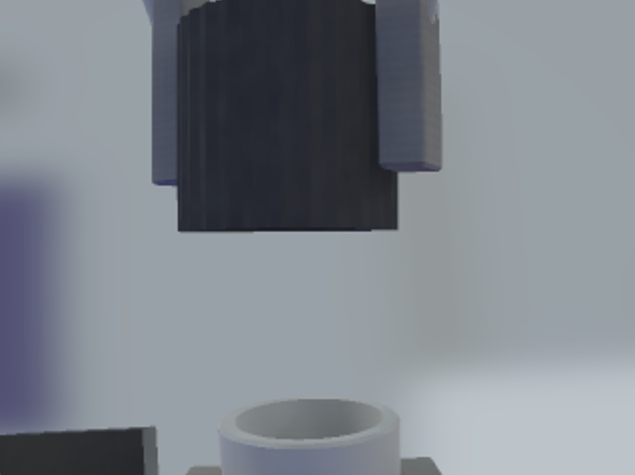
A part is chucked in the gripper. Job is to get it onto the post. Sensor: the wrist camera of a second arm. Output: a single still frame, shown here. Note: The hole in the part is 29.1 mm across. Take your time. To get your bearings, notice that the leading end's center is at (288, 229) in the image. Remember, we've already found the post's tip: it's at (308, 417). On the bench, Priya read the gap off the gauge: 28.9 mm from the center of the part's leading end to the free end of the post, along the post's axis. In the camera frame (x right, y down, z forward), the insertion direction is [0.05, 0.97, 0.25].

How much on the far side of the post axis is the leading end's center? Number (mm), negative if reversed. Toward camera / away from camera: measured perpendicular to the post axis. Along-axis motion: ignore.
+1

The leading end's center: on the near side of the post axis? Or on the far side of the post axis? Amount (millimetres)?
1 mm to the far side

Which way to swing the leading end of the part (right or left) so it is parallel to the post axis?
right

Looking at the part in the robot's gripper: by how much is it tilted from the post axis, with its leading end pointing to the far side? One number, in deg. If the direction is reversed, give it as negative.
-1

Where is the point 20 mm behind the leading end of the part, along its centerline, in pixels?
(286, 100)

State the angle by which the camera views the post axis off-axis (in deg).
74

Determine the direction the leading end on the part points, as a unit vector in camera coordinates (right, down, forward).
[0.01, 0.97, 0.23]

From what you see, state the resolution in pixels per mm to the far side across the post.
1.7

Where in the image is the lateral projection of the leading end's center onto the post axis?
(300, 229)

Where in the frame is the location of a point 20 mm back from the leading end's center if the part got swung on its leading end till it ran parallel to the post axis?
(281, 99)

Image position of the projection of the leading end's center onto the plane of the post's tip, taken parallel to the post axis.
(296, 415)
